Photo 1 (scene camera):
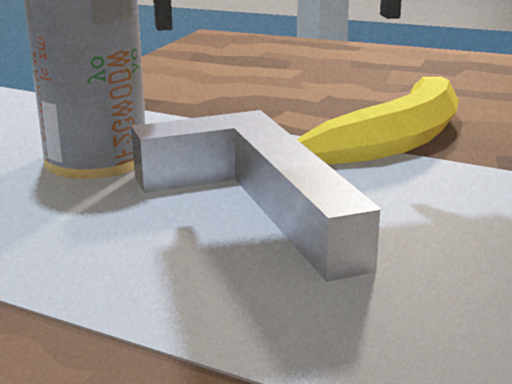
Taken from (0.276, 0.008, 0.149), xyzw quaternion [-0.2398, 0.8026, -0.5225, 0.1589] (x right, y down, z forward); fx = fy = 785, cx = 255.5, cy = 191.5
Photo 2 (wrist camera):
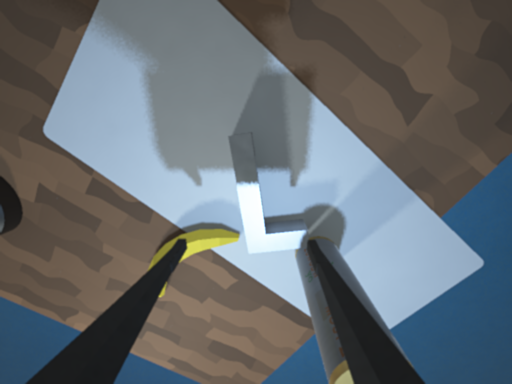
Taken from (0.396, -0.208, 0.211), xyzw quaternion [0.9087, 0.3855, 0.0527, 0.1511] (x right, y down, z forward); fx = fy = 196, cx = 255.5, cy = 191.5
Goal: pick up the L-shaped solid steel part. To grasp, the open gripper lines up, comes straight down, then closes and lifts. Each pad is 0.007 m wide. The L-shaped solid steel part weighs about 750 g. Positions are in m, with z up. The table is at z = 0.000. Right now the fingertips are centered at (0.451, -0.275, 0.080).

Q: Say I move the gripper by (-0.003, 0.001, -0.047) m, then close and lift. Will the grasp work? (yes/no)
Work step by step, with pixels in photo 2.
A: Open fingertips: (202, 214) and (295, 214)
Their height above the table: 0.034 m
Way in: clear.
Between the pads: nothing. They close 0.007 m short of it.
Answer: no

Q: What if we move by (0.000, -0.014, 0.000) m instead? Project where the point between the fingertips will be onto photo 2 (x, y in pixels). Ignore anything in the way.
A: (234, 254)

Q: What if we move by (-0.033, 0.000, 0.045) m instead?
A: (195, 252)
